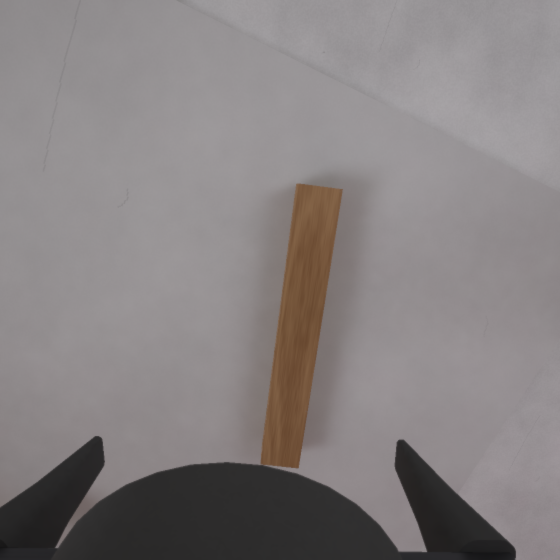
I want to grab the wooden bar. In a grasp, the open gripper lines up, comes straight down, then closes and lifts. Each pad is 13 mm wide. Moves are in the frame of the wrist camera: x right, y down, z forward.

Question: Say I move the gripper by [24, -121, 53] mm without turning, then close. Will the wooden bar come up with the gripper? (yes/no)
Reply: no

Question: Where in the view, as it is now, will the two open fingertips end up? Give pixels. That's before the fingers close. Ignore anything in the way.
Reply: [197, 167] and [410, 169]
